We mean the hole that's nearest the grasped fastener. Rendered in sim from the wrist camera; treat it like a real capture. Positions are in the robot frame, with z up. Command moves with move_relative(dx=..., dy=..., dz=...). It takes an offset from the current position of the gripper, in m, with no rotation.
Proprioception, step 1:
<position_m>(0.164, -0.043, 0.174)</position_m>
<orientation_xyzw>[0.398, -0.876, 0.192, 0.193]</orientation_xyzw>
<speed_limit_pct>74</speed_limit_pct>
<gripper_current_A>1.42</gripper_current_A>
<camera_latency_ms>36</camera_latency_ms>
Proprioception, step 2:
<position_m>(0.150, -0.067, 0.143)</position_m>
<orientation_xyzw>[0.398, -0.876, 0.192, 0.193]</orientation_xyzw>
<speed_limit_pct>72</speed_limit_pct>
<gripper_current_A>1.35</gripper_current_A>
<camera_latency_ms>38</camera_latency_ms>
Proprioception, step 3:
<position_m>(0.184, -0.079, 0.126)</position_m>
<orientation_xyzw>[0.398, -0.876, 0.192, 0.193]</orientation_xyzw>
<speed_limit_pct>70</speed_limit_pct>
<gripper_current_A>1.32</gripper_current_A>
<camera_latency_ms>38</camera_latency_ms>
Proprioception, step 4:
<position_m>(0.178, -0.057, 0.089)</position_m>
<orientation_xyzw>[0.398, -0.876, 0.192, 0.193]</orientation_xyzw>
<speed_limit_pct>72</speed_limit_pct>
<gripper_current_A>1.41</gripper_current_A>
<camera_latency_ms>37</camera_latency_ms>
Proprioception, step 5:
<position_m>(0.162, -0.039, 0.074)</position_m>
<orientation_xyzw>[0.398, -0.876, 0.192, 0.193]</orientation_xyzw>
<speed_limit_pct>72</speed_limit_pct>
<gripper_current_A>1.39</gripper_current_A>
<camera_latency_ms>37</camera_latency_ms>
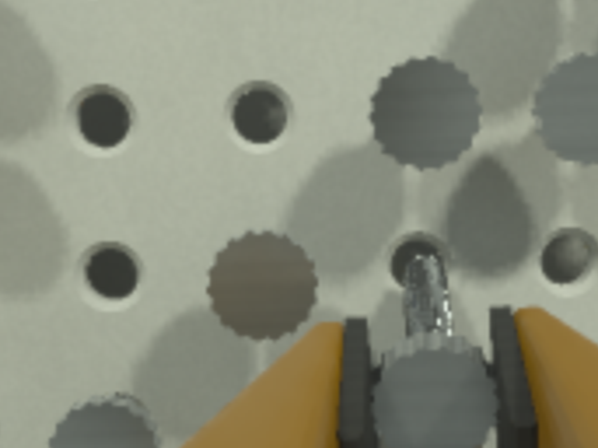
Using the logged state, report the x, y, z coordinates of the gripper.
(0.162, -0.039, 0.074)

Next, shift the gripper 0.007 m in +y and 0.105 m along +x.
move_relative(dx=0.105, dy=0.007, dz=0.000)

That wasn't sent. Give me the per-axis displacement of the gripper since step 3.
(-0.022, 0.040, -0.052)
